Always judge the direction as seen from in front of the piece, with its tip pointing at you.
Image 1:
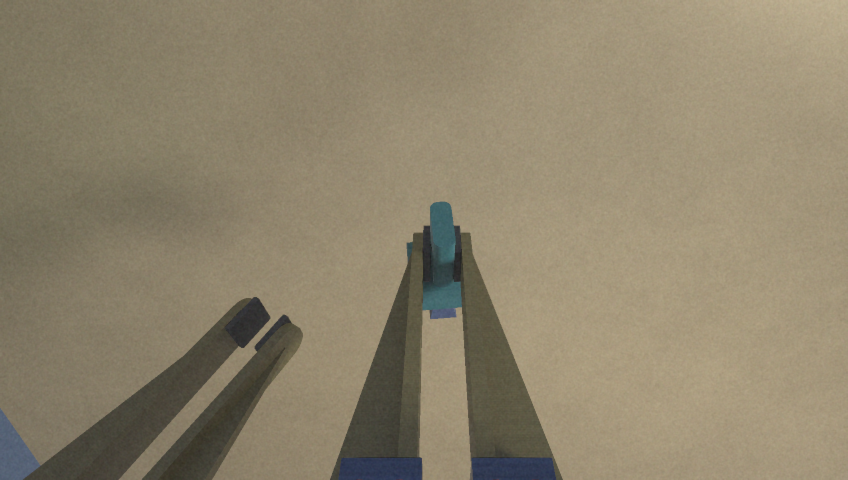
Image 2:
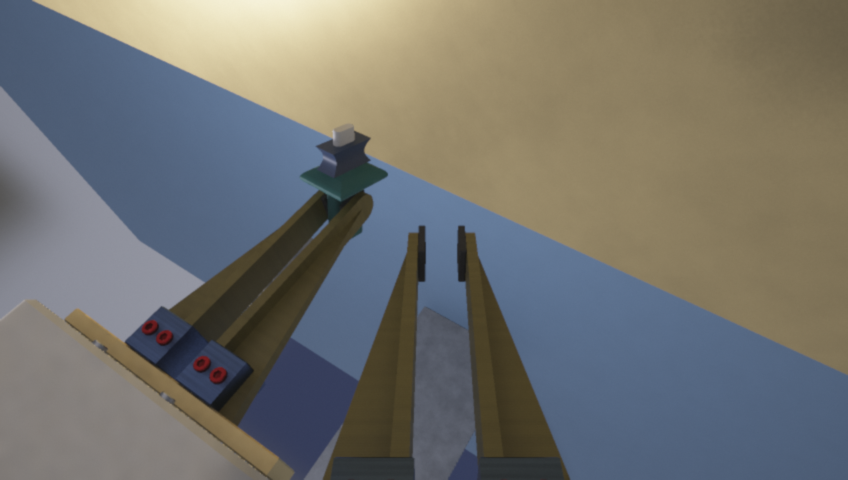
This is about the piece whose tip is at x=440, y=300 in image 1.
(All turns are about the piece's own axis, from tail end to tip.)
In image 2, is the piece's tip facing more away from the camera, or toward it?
Toward

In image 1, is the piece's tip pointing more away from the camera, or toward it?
Away

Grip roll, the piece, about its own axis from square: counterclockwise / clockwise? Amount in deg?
Clockwise, 5°
